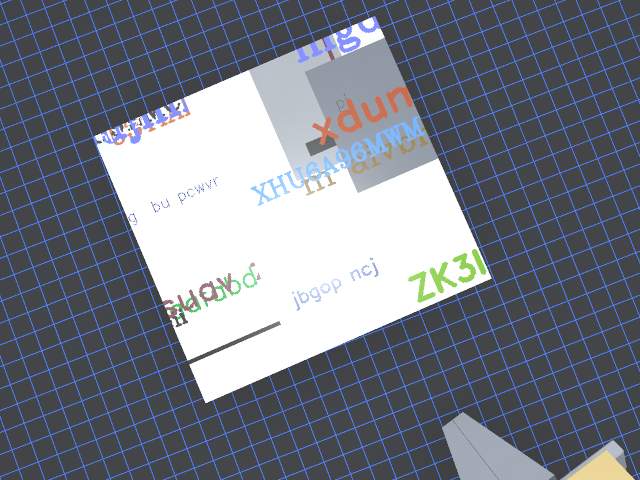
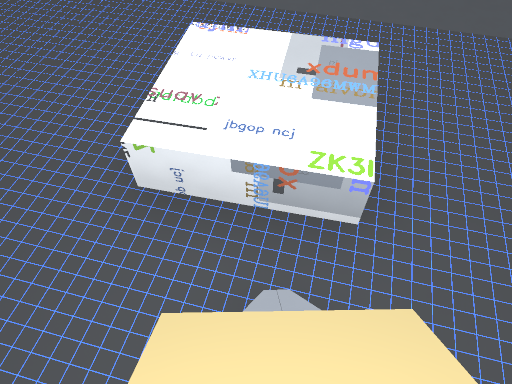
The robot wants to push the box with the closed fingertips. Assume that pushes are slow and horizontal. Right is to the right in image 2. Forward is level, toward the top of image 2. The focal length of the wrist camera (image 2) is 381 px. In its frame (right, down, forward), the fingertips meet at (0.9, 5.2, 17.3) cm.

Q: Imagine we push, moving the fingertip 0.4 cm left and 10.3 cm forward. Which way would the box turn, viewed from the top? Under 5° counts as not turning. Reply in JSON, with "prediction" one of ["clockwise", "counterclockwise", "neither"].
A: {"prediction": "neither"}

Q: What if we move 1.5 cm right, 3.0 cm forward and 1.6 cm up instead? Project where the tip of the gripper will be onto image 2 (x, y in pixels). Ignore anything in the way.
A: (307, 232)
